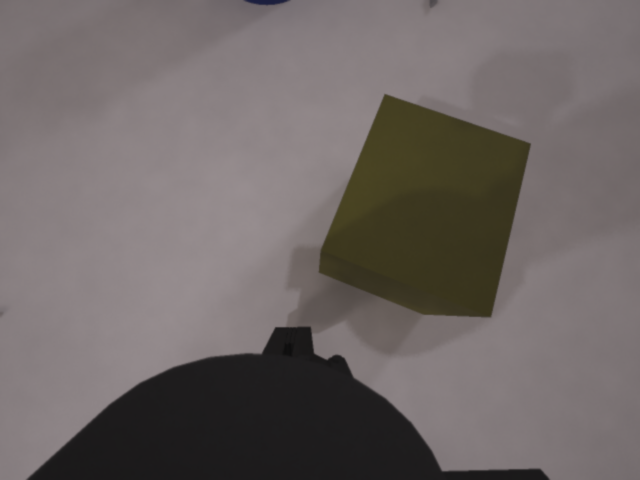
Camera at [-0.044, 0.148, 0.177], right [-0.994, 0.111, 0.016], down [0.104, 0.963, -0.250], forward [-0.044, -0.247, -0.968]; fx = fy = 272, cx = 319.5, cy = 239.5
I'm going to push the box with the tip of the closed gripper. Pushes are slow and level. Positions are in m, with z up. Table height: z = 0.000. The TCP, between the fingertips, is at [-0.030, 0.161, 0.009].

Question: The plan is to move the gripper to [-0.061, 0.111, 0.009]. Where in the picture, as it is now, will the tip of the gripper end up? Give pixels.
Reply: [334, 246]

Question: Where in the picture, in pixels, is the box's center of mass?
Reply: [406, 219]

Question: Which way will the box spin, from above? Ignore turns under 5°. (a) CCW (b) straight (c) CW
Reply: c
